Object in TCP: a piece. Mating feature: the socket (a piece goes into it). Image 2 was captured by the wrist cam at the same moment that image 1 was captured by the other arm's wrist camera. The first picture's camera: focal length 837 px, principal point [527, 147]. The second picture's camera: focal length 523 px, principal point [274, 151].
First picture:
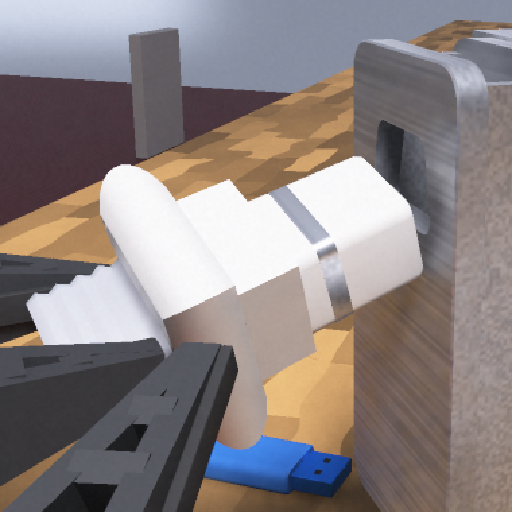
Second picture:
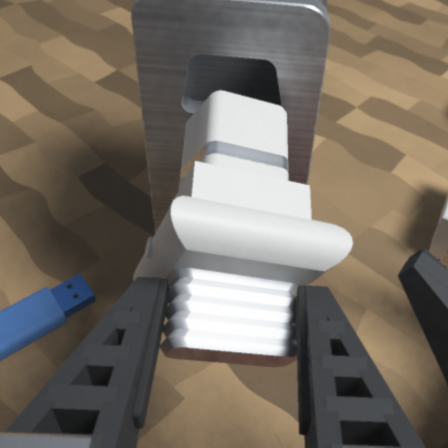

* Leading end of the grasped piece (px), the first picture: [387, 209]
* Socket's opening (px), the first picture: [399, 173]
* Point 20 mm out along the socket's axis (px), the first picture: [291, 185]
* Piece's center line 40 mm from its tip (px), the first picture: [166, 315]
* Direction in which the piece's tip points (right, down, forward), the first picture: [0.78, -0.37, 0.51]
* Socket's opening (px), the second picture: [232, 87]
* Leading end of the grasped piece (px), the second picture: [240, 116]
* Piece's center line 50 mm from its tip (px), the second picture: [233, 323]
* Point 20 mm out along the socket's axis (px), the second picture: [222, 138]
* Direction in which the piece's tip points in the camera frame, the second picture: [-0.01, -0.83, 0.56]
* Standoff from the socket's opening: 3.6 mm
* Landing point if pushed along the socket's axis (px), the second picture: [242, 108]
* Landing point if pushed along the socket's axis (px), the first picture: [405, 207]
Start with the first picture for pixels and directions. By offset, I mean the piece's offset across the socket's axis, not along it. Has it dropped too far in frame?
Yes
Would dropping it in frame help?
No
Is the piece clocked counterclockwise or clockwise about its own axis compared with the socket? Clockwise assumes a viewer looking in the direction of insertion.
Clockwise
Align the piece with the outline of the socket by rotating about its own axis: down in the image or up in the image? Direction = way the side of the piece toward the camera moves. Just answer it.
Up
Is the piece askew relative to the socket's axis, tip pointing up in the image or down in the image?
Up
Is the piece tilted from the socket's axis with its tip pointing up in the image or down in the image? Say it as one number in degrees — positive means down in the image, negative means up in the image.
-16.9
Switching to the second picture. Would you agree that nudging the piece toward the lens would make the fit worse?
No
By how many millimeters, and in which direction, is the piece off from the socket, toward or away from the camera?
5.4 mm away from the camera
